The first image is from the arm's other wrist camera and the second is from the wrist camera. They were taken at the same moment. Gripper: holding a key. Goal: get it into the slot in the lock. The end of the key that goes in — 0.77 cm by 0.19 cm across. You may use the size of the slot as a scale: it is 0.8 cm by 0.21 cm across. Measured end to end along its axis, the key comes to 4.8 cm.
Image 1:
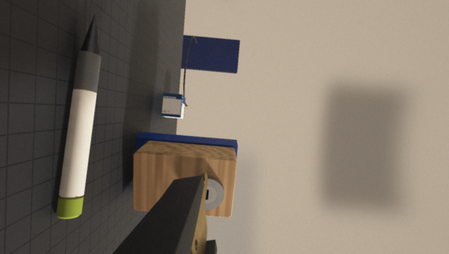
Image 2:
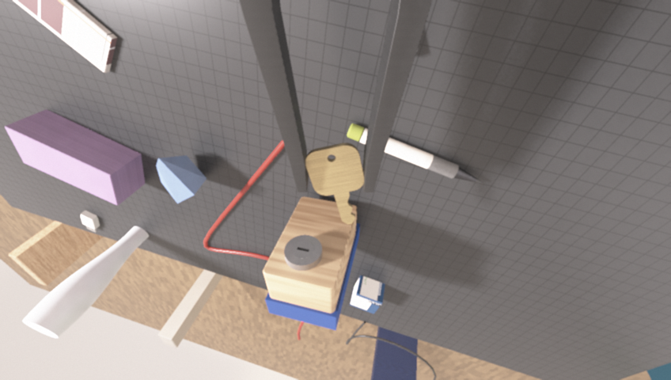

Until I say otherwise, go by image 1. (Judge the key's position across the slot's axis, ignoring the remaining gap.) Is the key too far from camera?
No

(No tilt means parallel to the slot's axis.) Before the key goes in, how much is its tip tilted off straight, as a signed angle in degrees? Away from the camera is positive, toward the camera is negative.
-14°

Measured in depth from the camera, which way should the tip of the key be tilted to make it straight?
Away from the camera

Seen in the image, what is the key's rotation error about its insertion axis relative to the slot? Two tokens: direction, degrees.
anticlockwise 14

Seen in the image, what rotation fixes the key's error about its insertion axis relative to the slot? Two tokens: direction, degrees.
clockwise 14
